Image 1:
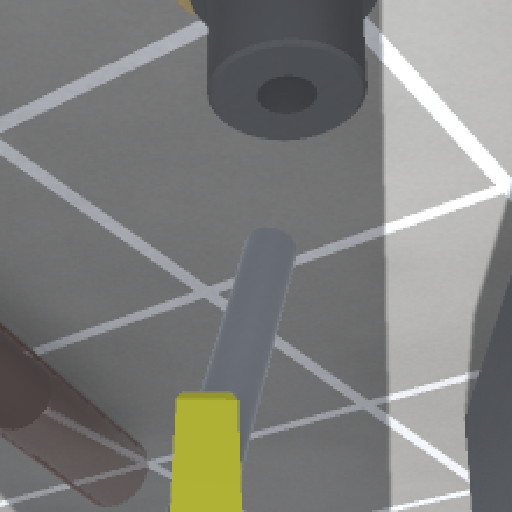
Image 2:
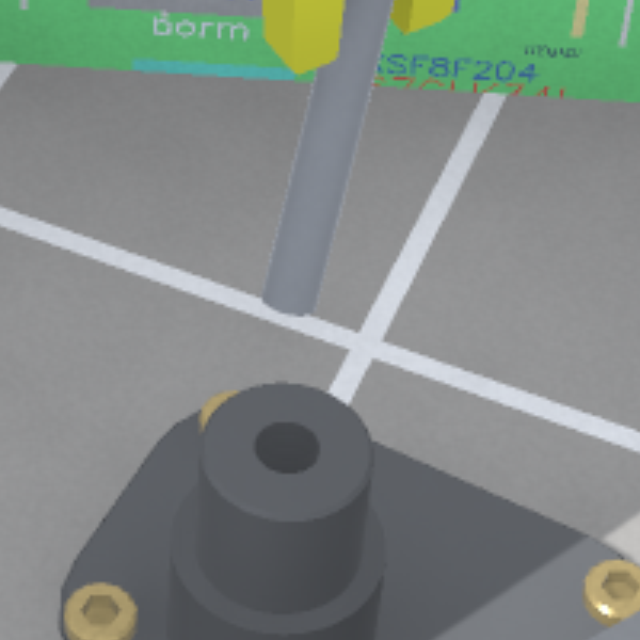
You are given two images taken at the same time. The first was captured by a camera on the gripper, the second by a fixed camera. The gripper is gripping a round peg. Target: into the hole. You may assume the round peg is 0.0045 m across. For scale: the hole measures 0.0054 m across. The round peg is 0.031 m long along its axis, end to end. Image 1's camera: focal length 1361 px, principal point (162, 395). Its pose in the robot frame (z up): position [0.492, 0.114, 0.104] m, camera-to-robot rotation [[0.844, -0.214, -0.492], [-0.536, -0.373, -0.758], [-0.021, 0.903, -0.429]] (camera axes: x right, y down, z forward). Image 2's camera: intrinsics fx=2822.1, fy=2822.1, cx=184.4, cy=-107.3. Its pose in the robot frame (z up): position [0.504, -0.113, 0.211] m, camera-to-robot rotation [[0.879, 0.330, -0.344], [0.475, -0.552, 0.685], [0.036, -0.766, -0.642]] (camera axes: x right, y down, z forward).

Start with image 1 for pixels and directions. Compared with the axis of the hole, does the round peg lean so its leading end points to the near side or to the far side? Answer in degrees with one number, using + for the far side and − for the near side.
19
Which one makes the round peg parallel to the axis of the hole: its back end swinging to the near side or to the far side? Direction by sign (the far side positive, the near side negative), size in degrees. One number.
19
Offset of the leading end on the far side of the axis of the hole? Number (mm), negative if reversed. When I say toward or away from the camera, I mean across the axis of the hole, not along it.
0
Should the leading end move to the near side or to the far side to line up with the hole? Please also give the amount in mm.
0 mm
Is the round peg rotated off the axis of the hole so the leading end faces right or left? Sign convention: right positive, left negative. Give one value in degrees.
10
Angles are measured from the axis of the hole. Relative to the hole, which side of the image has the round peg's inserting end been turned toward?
Right
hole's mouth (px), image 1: (287, 95)
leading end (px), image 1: (270, 248)
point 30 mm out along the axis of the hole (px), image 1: (293, 395)
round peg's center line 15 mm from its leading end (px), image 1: (237, 369)
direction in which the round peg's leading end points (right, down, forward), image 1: [0.23, -0.70, 0.68]
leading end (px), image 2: (288, 301)
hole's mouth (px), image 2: (287, 447)
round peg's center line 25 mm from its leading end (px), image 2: (360, 15)
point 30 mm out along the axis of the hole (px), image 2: (310, 193)
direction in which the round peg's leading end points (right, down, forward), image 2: [-0.20, 0.92, 0.34]
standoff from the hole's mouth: 16 mm
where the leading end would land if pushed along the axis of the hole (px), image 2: (277, 433)
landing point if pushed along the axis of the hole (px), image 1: (268, 94)
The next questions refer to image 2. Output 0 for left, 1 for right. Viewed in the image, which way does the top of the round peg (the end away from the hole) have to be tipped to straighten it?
0
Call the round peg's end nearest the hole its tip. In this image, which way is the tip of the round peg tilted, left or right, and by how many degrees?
Left, 8 degrees
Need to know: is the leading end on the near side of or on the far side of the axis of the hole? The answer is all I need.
far side
